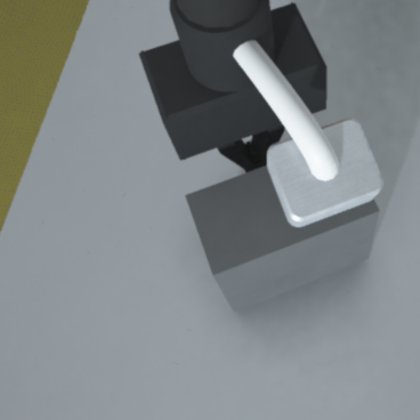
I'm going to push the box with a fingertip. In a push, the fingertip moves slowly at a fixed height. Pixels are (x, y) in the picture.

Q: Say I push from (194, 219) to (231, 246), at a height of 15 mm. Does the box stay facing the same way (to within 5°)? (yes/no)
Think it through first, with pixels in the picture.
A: In the picture, it goes mostly right.
The center of mass is at (285, 230). Projected to the push's height, it's at (288, 245).
The push's line passes below the center of mass.
Pushing right, below the center of mass, turns it counterclockwise.
Answer: no
